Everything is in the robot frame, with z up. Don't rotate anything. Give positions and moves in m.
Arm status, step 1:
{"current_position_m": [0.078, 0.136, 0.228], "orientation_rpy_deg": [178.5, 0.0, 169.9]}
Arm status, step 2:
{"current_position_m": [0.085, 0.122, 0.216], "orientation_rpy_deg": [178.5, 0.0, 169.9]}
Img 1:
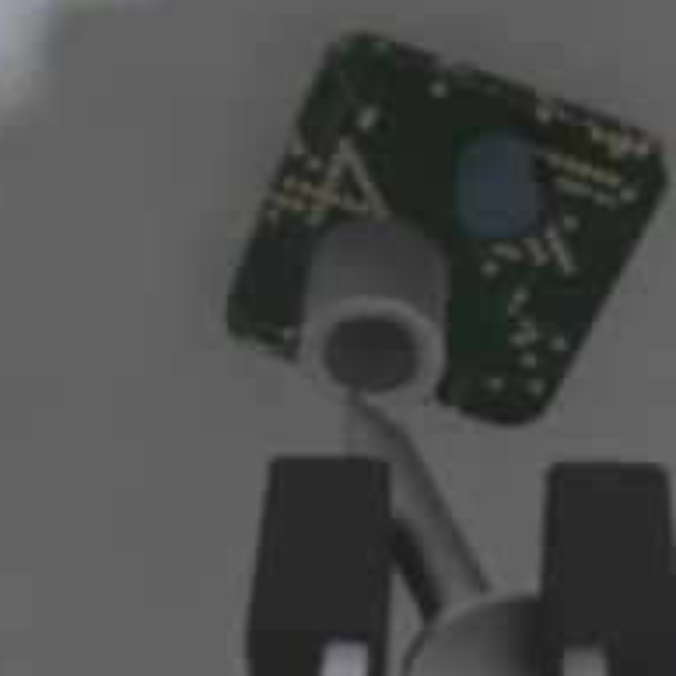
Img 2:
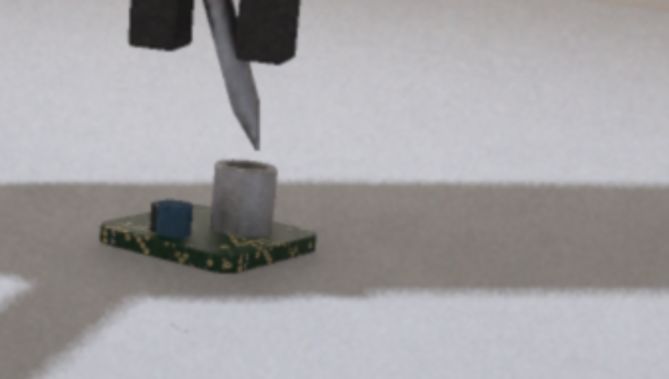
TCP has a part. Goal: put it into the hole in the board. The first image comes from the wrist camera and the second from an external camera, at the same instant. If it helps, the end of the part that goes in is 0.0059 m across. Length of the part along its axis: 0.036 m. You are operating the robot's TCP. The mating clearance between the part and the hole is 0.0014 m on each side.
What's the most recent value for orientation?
[178.5, 0.0, 169.9]
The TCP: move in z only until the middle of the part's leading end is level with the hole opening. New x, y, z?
[0.085, 0.122, 0.213]
